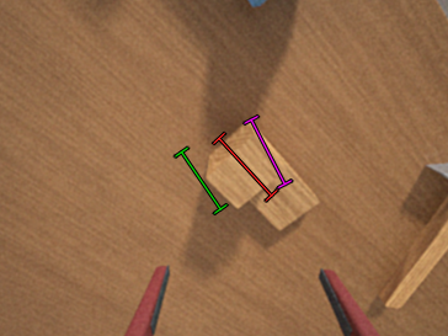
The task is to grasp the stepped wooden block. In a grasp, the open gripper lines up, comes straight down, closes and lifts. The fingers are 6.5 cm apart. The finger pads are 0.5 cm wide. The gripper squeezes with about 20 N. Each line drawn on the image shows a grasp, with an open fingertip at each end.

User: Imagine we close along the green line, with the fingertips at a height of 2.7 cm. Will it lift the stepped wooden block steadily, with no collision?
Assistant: No
